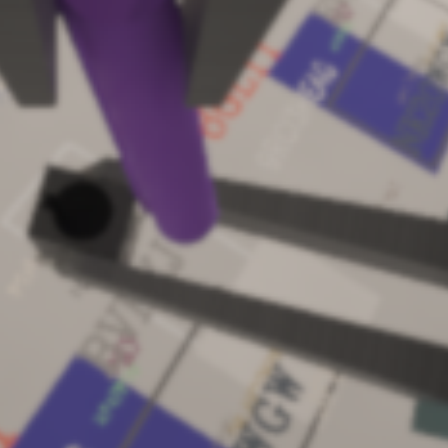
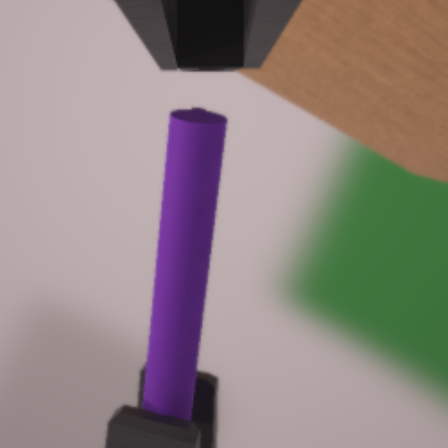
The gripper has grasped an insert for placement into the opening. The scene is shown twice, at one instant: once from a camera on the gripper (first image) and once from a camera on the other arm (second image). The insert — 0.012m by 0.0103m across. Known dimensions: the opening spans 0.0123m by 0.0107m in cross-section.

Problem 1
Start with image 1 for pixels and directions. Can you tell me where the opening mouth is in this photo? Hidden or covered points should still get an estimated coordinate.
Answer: (82, 210)

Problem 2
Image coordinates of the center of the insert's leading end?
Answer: (185, 214)

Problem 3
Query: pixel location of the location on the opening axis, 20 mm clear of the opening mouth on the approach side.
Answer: (76, 189)

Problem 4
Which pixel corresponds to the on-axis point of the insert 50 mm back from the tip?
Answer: (147, 79)

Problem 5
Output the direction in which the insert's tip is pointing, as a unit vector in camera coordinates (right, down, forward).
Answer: [0.13, 0.31, 0.94]

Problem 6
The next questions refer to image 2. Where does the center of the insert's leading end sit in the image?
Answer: (198, 116)

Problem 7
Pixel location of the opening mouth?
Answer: (209, 70)

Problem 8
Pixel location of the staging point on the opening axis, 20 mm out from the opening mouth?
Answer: (209, 162)

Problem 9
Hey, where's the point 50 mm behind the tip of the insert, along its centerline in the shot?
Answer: (173, 354)

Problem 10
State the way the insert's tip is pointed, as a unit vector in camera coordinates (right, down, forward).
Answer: [0.11, -0.97, -0.22]

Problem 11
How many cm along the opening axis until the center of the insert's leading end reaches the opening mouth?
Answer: 0.9 cm

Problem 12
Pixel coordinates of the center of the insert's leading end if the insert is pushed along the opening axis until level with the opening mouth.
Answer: (198, 66)

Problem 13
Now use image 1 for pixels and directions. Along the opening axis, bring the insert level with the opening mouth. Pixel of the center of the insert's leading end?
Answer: (182, 222)

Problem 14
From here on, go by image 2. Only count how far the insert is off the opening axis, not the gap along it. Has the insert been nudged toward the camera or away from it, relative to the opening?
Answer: Toward it

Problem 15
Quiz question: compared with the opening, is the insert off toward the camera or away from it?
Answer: Toward it

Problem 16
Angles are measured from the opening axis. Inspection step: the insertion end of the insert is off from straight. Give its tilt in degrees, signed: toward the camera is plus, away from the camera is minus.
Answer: 10.3°

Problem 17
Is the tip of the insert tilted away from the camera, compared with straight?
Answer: No

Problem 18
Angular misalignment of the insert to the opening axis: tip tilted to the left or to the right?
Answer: right

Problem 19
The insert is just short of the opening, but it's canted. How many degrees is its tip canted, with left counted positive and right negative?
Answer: -6.5°

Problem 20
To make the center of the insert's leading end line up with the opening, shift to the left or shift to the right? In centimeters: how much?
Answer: right, 0.2 cm

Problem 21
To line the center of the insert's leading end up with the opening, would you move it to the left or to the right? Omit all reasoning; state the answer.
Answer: right

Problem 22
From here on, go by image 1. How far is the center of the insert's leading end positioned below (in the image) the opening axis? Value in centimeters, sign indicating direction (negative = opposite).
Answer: +0.2
